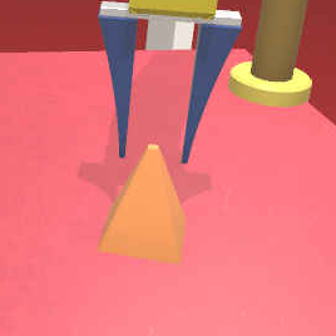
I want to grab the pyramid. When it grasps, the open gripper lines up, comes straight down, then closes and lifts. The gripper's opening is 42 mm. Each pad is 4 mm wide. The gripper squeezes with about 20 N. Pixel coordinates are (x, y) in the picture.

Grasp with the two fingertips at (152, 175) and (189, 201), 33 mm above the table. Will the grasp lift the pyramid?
No.
